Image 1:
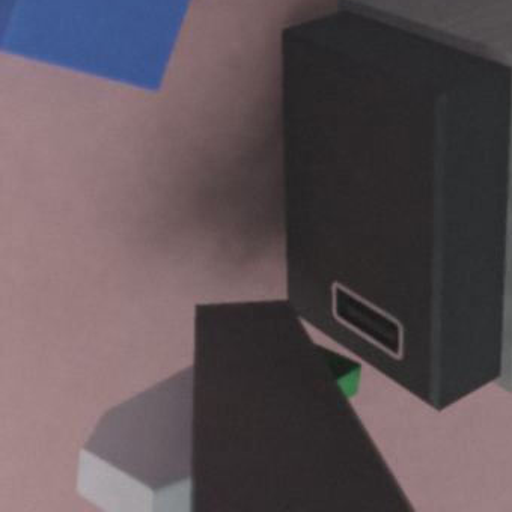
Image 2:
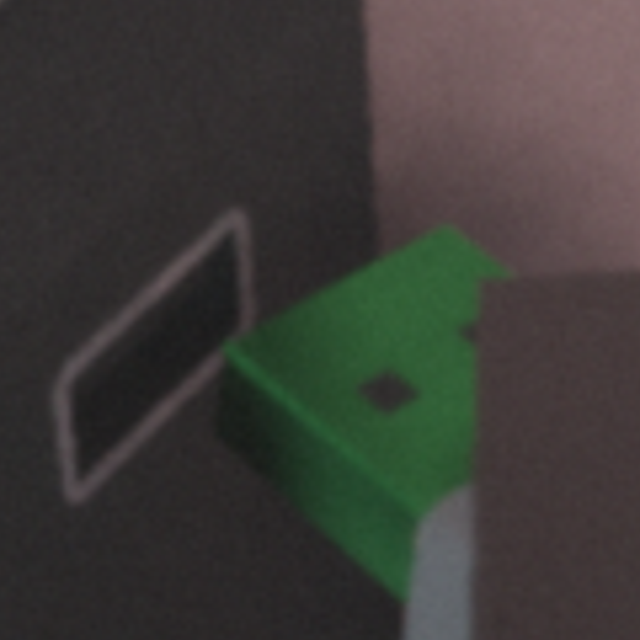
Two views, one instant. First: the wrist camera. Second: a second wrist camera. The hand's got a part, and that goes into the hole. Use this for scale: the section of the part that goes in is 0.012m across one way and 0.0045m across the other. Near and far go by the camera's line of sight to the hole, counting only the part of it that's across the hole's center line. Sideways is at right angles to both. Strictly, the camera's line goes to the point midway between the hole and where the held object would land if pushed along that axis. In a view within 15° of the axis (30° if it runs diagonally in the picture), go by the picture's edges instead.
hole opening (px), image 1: [366, 319]
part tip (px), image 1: [322, 361]
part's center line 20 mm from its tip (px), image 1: [239, 413]
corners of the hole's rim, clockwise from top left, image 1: [335, 285], [399, 325], [398, 355], [336, 314]
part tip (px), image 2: [329, 325]
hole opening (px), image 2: [157, 352]
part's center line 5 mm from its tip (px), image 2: [419, 399]
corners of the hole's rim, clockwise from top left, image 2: [65, 381], [236, 221], [243, 324], [74, 489]
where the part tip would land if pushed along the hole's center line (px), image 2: [156, 272]
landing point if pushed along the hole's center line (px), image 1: [364, 339]

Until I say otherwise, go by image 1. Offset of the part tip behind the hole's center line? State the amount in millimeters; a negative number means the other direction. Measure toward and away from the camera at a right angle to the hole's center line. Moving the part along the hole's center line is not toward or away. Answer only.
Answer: 3

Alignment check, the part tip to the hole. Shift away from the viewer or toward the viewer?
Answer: toward

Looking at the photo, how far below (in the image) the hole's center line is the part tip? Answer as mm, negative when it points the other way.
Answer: 2

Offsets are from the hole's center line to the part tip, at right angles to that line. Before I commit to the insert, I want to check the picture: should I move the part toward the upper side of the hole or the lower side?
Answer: Move it toward the upper side in the picture.

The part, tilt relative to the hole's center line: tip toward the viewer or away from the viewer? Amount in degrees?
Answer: 19° away
